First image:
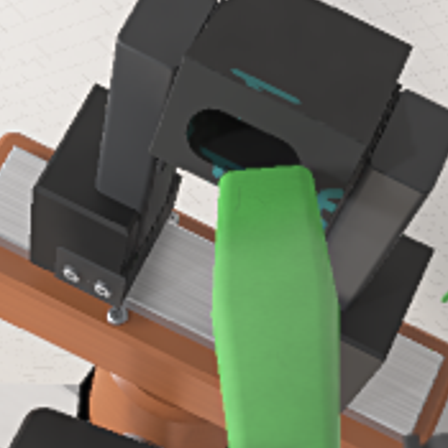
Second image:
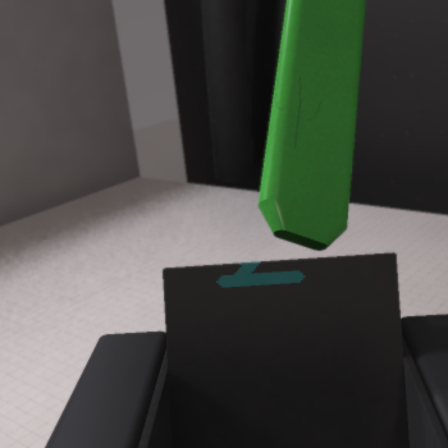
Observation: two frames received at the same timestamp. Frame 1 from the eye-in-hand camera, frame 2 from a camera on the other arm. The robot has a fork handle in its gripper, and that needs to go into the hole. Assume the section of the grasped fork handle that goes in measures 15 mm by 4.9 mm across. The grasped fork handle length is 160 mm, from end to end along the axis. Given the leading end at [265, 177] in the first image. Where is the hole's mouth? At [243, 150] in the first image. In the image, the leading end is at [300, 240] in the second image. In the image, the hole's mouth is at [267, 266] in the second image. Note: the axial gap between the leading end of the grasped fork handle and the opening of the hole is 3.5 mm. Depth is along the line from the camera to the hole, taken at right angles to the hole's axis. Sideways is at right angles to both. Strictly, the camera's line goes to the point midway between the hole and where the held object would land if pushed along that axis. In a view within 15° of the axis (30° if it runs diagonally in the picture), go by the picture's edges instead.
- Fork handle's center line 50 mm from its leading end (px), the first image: [272, 279]
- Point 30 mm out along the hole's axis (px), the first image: [185, 246]
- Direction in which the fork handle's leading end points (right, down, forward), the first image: [0.03, -0.44, 0.90]
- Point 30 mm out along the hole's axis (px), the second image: [255, 73]
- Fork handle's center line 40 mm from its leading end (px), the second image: [323, 36]
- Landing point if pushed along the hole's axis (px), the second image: [302, 263]
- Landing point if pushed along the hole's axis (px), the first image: [271, 166]

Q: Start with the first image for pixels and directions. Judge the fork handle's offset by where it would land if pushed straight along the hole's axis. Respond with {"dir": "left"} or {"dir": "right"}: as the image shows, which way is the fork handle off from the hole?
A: {"dir": "right"}

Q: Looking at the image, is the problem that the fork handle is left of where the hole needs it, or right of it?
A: It's right of it.

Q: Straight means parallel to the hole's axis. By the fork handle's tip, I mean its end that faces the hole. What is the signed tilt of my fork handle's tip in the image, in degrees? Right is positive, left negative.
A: -8°

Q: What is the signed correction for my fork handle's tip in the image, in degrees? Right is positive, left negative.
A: 8°

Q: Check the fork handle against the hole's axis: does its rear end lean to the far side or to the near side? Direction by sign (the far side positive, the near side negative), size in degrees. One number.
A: -21

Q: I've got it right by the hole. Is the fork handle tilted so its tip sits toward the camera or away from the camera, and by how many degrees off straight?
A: Tip away from the camera, 21°

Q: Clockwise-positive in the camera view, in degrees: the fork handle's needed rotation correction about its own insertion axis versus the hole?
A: 27°

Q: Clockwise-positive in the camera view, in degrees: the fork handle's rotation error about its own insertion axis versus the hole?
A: -27°
